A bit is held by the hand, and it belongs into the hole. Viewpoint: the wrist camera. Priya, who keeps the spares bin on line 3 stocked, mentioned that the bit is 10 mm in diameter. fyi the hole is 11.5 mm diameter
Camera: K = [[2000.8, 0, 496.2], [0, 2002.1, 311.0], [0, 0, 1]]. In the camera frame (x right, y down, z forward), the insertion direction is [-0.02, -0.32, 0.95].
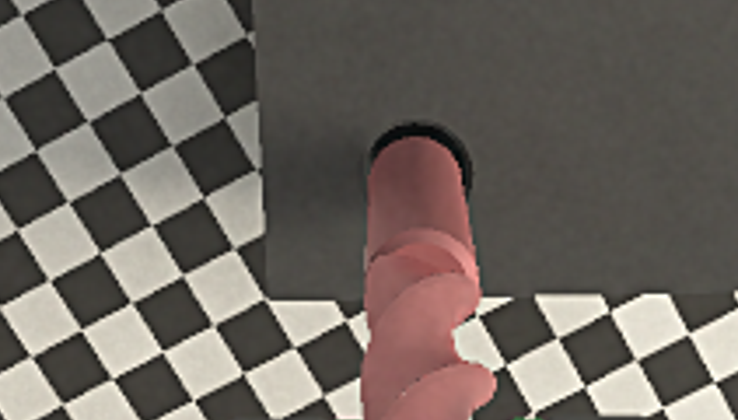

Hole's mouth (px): [415, 174]
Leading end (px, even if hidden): [415, 180]
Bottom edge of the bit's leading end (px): [415, 216]
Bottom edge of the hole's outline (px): [416, 224]
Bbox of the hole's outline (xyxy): [364, 124, 466, 223]
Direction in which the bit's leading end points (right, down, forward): [-0.05, -0.27, 0.96]
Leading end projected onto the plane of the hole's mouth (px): [416, 170]
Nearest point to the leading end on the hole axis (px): [414, 185]
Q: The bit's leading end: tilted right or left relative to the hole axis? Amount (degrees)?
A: 1.8° left
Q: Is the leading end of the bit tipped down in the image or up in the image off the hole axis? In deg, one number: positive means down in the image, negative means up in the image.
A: 3.0
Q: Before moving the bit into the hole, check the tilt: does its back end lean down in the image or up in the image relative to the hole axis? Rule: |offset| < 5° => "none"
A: none
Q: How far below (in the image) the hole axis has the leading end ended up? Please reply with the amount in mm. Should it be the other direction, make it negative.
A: -0.5
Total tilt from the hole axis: 3.5°
